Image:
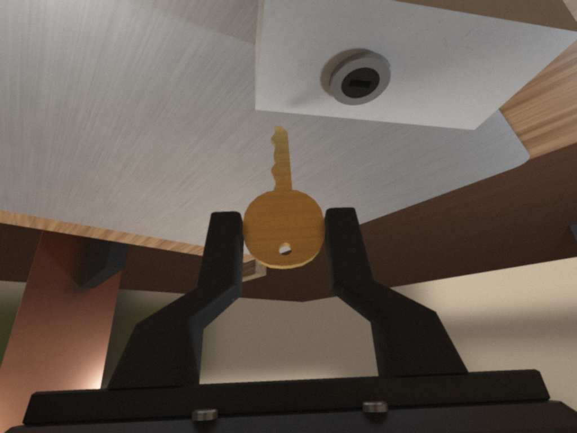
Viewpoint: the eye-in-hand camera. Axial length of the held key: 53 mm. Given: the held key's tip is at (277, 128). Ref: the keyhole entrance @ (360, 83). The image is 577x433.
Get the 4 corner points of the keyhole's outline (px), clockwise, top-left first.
(351, 78), (372, 81), (368, 88), (348, 86)
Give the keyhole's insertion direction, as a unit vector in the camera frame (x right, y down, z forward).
[-0.04, -0.92, 0.39]
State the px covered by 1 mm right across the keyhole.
3.0
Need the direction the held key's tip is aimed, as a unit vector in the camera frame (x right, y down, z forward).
[-0.06, -0.91, 0.40]
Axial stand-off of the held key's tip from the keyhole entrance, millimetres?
7.4 mm
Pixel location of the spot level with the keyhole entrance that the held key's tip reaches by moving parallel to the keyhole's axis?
(277, 112)
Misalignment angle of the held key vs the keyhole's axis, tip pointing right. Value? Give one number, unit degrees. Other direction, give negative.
-2
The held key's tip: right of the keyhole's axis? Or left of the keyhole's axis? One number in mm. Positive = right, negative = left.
-30.9
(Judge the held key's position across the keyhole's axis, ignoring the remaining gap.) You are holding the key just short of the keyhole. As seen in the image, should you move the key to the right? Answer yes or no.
Yes
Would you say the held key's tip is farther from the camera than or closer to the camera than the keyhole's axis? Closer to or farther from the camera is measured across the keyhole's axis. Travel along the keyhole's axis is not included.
farther
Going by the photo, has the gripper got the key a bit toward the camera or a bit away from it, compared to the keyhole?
A bit away from the camera, 7.7 mm.
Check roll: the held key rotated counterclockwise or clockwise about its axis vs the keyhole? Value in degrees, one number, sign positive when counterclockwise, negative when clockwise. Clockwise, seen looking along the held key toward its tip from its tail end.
10
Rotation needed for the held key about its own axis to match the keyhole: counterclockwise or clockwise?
clockwise
